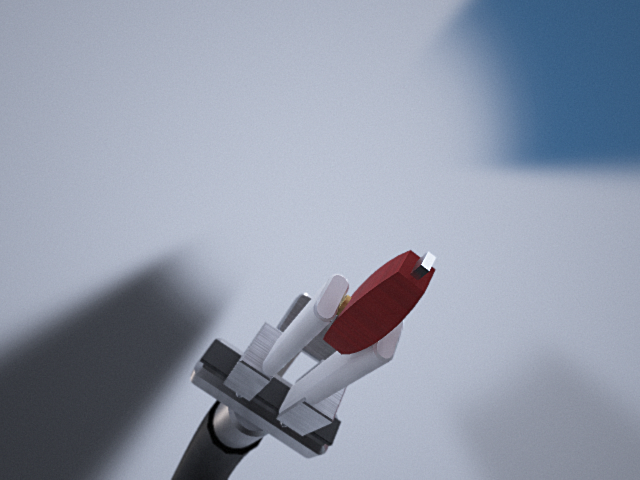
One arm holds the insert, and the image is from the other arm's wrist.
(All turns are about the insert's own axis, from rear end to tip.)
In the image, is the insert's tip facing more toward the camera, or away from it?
Toward
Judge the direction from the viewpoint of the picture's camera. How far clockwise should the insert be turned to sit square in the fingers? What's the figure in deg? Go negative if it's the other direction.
-6
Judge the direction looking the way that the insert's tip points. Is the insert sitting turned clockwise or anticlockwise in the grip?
Anticlockwise
